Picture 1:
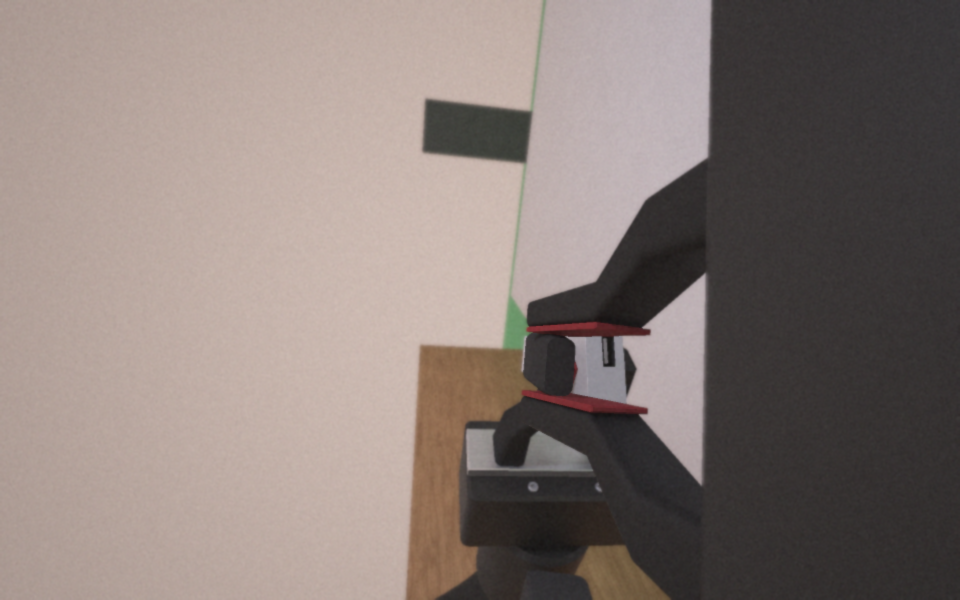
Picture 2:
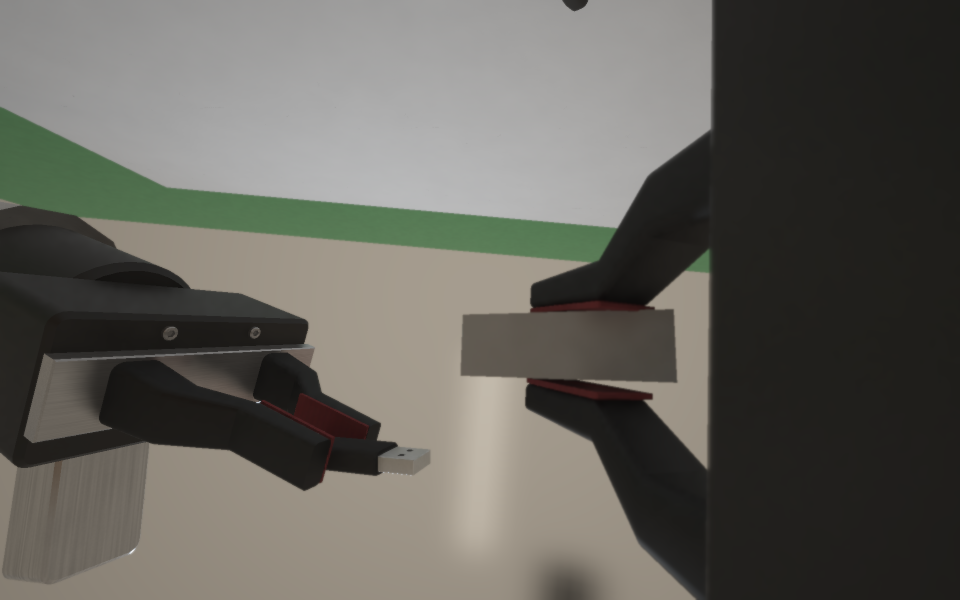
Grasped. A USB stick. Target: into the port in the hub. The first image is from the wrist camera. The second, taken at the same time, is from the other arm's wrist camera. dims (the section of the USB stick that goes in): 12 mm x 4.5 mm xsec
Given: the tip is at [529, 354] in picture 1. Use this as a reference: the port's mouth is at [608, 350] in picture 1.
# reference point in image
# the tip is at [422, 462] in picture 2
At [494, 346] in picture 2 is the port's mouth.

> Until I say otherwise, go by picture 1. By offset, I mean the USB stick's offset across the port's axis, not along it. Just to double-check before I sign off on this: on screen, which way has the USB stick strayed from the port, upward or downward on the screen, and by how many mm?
Downward, 1.4 mm
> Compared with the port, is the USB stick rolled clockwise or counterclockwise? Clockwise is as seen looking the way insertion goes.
clockwise
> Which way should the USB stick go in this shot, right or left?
It should go right.
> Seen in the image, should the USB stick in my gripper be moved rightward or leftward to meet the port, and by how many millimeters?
Rightward, 34.9 mm
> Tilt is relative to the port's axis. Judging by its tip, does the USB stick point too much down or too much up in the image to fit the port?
up
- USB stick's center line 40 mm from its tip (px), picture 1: [557, 365]
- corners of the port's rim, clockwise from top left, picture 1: [601, 334], [613, 334], [615, 366], [603, 367]
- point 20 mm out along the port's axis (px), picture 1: [628, 350]
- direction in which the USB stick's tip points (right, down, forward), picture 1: [-0.06, 0.05, 1.00]
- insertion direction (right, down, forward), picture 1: [-0.06, 0.12, 0.99]
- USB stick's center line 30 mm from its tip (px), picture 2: [338, 453]
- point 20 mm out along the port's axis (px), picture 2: [434, 345]
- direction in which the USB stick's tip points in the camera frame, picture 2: [0.95, -0.02, -0.31]
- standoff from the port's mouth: 21.8 mm
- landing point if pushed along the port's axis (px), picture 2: [490, 469]
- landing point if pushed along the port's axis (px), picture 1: [519, 354]
